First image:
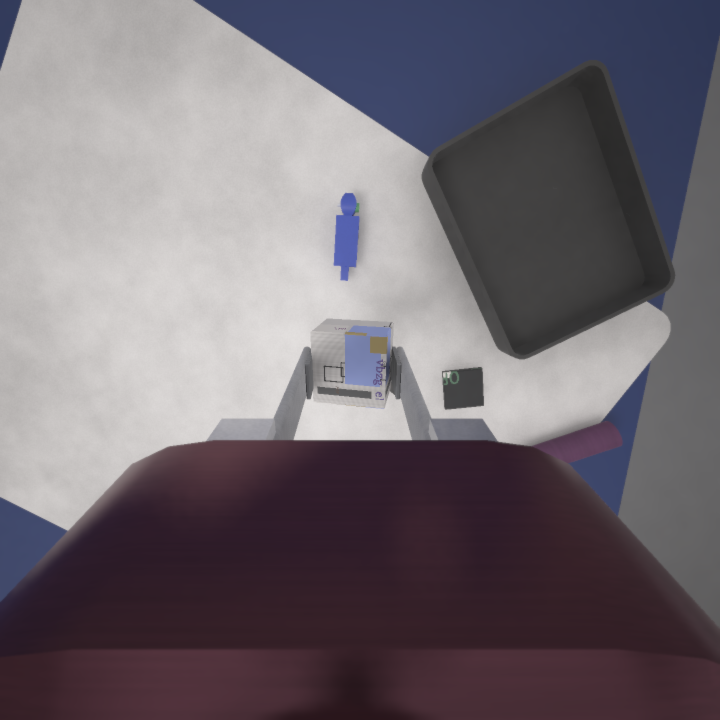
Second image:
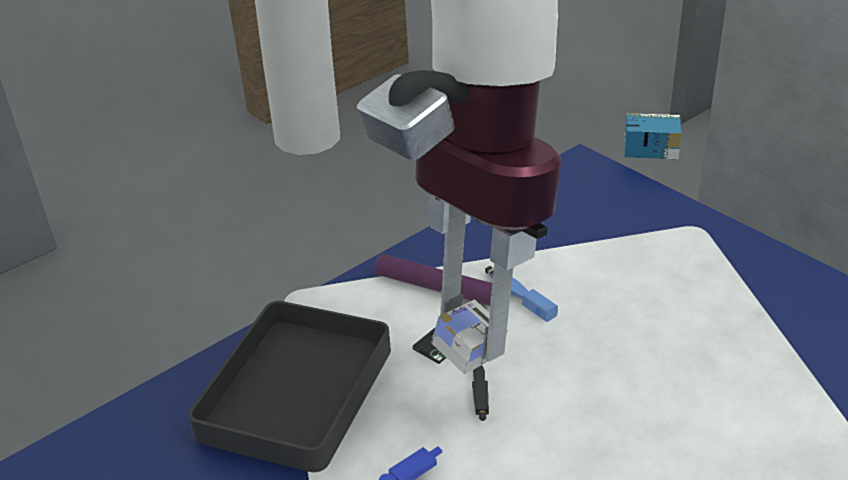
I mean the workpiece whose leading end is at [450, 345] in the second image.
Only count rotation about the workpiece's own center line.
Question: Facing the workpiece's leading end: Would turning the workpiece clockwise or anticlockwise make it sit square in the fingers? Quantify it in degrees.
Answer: anticlockwise, 12°

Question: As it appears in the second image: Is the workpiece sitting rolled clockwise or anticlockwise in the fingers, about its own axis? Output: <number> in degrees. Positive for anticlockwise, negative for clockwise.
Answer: -12

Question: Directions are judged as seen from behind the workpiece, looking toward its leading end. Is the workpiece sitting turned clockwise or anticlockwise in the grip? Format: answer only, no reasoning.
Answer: anticlockwise

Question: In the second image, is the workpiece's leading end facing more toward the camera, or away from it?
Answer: toward

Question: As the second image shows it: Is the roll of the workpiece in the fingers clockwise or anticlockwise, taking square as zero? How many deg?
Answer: clockwise, 12°
